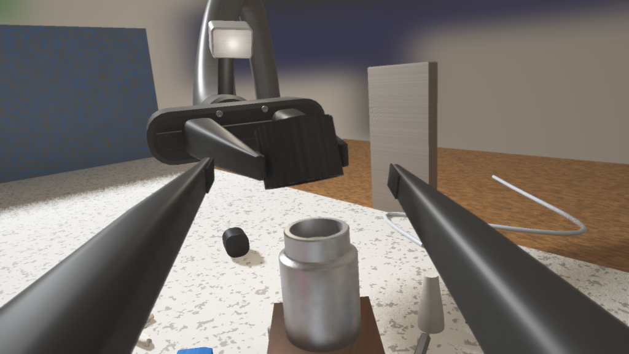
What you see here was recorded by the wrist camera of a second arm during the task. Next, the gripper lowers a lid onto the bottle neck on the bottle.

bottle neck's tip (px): [316, 227]
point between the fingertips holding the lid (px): [305, 162]
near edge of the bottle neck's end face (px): [317, 239]
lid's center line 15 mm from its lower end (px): [298, 151]
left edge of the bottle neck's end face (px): [284, 230]
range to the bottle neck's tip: 20.7 cm
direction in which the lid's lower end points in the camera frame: [0.19, 0.98, -0.05]
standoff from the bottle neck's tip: 25.7 mm
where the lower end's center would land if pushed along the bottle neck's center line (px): [308, 232]

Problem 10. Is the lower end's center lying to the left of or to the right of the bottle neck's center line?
left

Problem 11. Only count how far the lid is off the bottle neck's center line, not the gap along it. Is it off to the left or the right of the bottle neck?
left

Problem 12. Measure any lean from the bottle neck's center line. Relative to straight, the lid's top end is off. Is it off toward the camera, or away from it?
away

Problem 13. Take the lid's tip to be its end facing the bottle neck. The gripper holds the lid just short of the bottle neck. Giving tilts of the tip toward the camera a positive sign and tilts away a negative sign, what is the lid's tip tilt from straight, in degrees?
+16°

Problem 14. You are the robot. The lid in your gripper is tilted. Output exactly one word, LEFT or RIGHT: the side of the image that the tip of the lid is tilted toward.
RIGHT

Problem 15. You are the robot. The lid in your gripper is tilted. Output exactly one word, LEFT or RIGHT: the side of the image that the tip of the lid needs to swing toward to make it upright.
LEFT

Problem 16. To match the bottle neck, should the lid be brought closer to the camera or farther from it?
Farther

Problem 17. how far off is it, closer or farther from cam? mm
closer, 5.9 mm
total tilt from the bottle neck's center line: 18°
